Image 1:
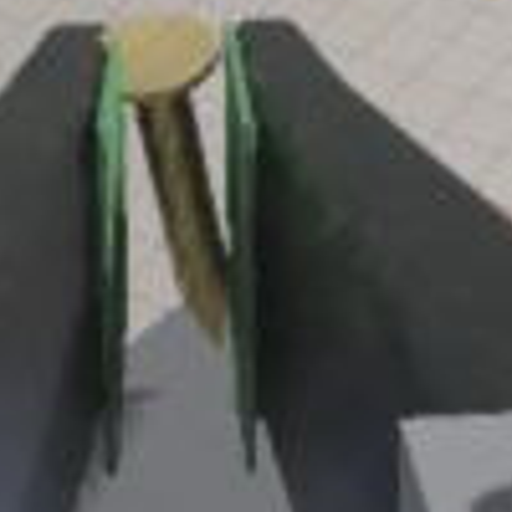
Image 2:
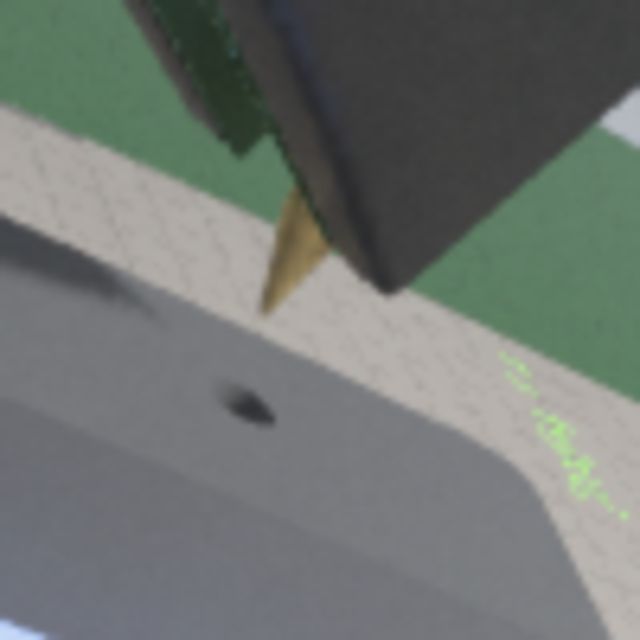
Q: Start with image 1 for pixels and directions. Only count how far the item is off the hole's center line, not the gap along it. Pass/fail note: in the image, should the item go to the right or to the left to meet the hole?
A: To the right
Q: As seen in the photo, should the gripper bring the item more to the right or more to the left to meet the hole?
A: It should bring it more to the right.
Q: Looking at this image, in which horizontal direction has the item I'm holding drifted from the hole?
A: To the left.
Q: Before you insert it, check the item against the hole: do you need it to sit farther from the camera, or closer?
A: Closer
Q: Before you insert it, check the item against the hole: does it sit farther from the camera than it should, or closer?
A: Farther
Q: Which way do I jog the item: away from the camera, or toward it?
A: toward
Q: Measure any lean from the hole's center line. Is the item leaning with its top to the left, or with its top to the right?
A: Top to the left
